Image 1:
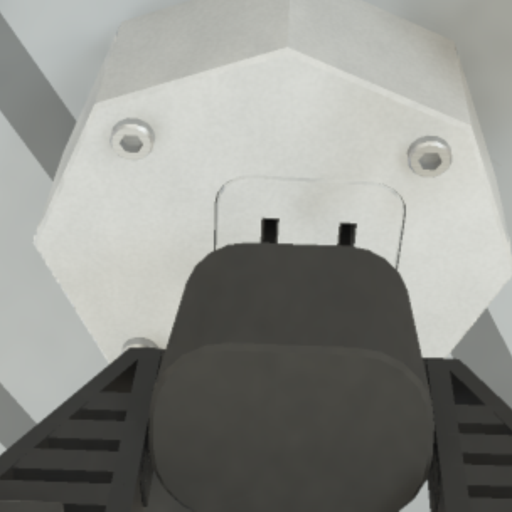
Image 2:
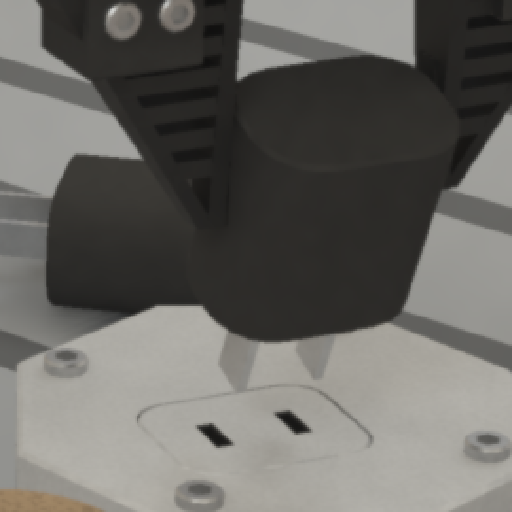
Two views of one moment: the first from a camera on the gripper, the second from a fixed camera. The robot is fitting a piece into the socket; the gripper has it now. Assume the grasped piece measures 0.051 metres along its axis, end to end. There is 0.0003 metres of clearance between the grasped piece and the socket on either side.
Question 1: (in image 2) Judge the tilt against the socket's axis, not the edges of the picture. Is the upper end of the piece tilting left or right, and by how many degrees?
Right, 10 degrees
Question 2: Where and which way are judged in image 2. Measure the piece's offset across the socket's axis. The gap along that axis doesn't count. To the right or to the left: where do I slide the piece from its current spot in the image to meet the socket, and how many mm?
To the left, 2.0 mm
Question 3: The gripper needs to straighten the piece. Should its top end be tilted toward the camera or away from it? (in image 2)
away
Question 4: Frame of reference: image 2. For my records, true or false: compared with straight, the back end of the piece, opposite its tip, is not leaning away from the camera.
True
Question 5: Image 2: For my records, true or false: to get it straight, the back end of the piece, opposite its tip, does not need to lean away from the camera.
False
